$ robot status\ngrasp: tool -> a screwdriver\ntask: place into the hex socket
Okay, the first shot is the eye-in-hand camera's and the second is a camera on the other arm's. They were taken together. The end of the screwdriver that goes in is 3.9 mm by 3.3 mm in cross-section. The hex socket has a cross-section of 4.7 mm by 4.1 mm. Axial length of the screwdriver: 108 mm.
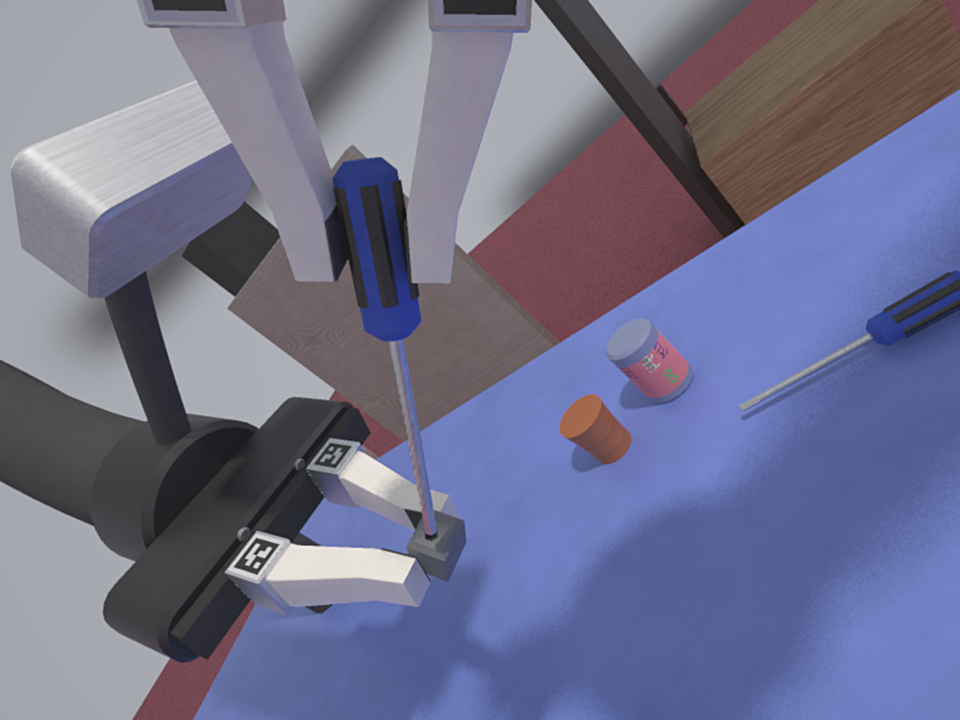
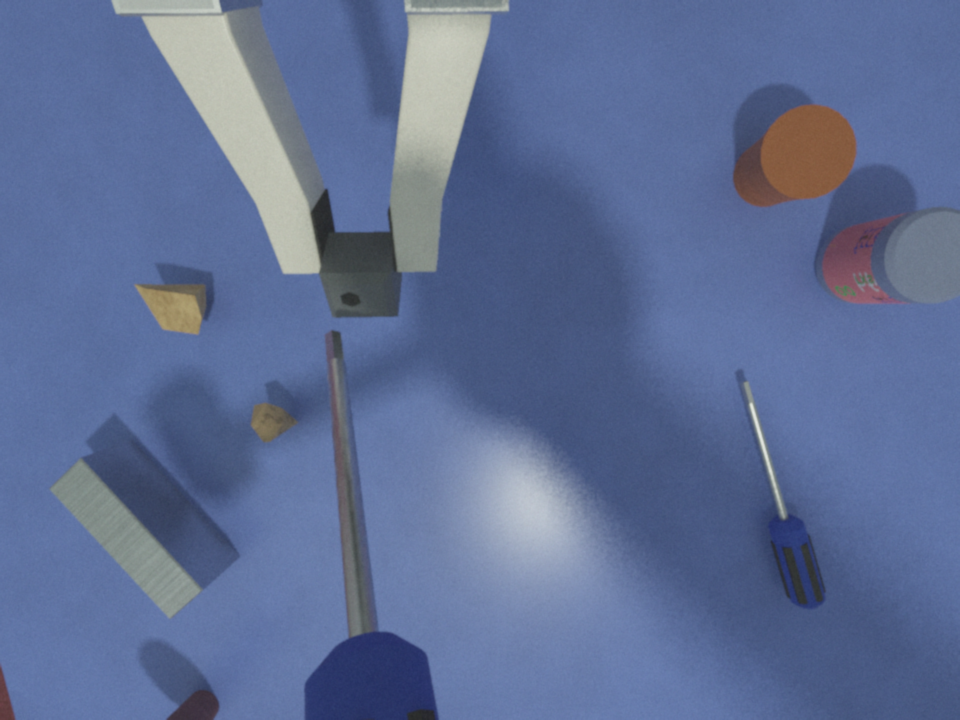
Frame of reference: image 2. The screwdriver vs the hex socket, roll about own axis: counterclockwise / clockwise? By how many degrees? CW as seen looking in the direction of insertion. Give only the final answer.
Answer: 0°
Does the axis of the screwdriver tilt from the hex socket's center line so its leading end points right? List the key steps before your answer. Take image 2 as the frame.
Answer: Leading end at (333, 336)
50 mm back along its center line: (354, 539)
If it were straight, that would be at (284, 575)
The difference has a component of 59.2 px right
At about 6.82 px/mm, that's 59.2 / 6.82 = 8.7 mm
Its rear end leans asin(8.7 / 50) = 10° that way, so its leading end points left
=> No
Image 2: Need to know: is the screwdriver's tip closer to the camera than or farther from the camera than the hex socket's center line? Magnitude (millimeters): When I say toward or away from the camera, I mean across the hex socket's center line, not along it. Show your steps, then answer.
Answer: Image 2: leading end at (333, 336), hex socket at (350, 299)
Image 1: leading end at (431, 531), hex socket at (431, 534)
Let g be the gap along the axis, d the offset away from image 2's camera, and s the offset to the right in image 2
s ≈ -2.1 mm
In image 2 it looks 8.4 mm out along the axis: 0.71 g + 0.7 d + 0.01 s = 8.4
In image 1 it looks 1.0 mm out along the axis: 0.51 g - 0.7 d + 0.51 s = 1.0
Solving: g = 8.6 mm, d = 3.3 mm
=> Farther, 3.3 mm
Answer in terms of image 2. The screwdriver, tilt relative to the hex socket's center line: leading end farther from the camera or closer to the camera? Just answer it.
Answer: Farther
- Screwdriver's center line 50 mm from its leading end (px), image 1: (404, 388)
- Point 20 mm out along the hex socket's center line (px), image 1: (424, 499)
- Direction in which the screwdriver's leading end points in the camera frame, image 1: [0.10, 0.90, 0.42]
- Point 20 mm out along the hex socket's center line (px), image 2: (337, 370)
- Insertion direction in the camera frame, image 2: [-0.03, -0.78, 0.63]
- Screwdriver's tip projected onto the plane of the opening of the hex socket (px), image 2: (339, 307)
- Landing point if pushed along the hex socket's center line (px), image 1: (433, 545)
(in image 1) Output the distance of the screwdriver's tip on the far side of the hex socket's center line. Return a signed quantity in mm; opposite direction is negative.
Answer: -3.9
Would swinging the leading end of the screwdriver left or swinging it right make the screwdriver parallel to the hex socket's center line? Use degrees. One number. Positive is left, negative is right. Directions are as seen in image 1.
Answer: 0
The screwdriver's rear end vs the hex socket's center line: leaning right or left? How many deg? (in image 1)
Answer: 0°
